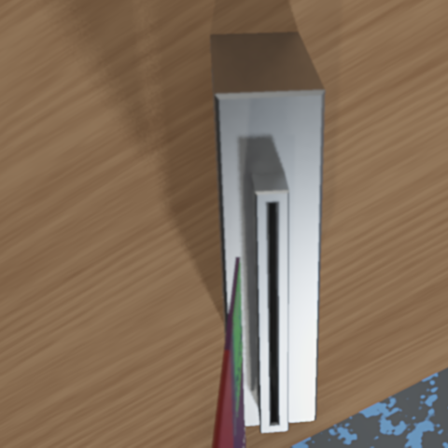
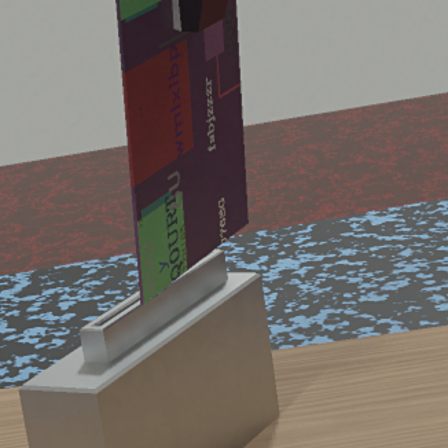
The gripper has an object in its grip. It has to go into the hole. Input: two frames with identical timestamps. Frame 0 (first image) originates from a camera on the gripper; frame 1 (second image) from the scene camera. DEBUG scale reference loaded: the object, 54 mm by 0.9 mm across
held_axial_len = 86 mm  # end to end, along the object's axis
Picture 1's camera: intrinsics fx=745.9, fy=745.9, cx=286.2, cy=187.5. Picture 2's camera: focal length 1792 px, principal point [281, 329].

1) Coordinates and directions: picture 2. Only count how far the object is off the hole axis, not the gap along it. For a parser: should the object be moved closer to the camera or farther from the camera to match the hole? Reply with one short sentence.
It should be moved closer to the camera.

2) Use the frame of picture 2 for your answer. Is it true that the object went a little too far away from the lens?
Yes

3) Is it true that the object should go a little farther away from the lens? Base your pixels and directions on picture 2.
No

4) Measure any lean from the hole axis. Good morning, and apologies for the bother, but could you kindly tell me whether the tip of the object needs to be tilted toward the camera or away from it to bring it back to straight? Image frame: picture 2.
Toward

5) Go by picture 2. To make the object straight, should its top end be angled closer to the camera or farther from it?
It should be angled farther from the camera.

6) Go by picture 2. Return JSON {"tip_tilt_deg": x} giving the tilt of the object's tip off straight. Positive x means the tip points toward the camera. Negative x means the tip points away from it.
{"tip_tilt_deg": -6}

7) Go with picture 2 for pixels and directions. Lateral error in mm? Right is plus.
11 mm

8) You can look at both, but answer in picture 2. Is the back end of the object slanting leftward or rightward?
It slants rightward.
